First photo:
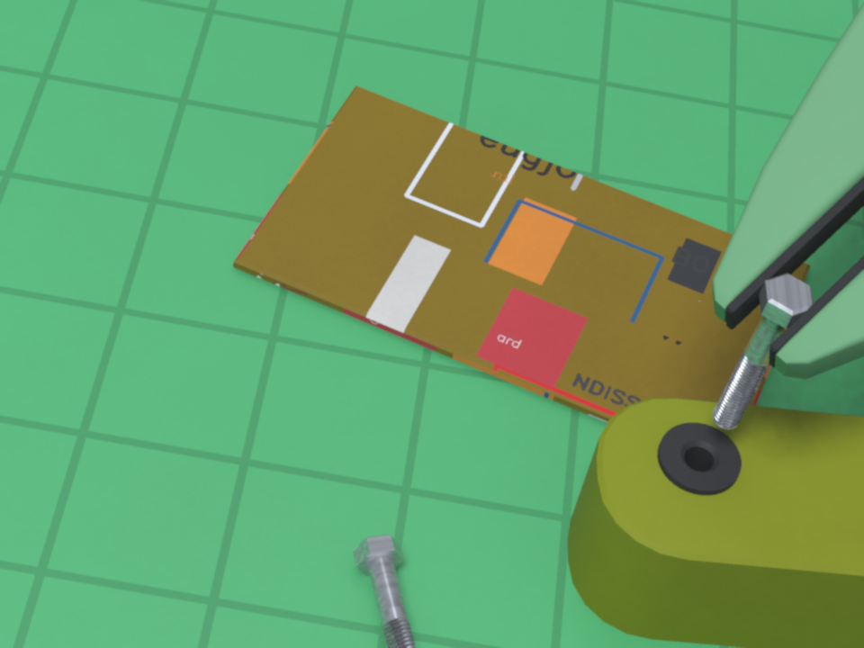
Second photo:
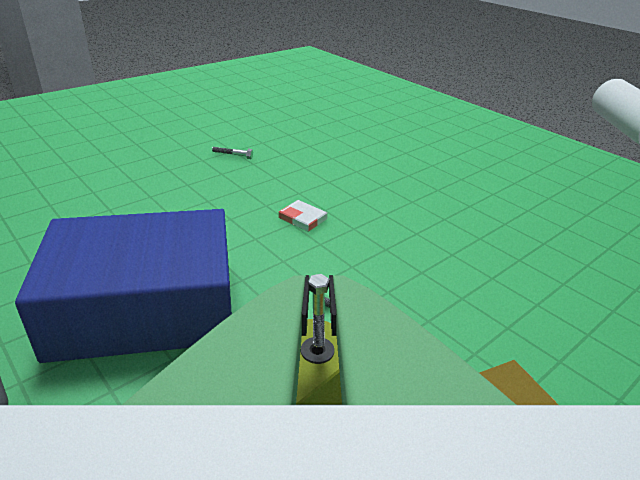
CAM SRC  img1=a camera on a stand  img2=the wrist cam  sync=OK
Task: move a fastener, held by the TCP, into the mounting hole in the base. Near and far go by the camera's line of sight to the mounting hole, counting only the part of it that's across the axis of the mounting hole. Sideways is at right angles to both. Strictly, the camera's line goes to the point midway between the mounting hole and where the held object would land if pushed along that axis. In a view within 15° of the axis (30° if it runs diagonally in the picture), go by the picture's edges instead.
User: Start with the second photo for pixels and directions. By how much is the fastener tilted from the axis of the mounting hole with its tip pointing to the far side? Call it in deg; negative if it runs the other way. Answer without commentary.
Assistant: +1.1
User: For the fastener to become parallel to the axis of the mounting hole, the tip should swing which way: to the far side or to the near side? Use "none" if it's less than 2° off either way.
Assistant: none
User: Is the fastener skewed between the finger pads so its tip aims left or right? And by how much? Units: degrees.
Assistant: 0.0°
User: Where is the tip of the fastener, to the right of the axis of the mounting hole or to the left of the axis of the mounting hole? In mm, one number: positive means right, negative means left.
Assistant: 0
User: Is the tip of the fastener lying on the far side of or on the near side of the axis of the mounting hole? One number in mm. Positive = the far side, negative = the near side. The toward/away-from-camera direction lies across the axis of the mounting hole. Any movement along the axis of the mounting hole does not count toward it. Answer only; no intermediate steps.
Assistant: -3
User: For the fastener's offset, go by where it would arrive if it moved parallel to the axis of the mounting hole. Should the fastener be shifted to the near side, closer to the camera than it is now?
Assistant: No
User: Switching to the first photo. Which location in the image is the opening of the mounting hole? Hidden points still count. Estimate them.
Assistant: (700, 456)
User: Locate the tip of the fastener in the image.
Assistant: (725, 418)
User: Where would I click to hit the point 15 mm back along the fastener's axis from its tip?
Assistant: (758, 355)
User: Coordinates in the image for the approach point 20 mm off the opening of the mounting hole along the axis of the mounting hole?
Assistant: (736, 370)
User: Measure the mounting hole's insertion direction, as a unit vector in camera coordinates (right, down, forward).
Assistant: [-0.13, 0.63, 0.76]
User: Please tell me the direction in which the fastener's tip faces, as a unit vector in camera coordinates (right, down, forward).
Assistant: [-0.18, 0.62, 0.77]
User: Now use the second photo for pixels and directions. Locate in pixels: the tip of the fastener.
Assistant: (318, 343)
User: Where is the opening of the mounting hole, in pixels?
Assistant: (317, 348)
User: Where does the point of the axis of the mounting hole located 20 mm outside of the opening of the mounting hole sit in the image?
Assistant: (319, 307)
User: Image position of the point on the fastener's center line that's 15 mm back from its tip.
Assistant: (318, 311)
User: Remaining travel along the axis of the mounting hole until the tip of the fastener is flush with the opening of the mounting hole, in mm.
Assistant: 6 mm
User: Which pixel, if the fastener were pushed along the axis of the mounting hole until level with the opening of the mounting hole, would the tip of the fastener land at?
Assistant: (317, 355)
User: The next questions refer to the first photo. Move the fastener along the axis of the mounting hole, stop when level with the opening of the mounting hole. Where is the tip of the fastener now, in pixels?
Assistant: (714, 444)
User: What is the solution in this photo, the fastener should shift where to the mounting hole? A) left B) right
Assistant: A
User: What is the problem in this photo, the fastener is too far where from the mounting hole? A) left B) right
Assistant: B
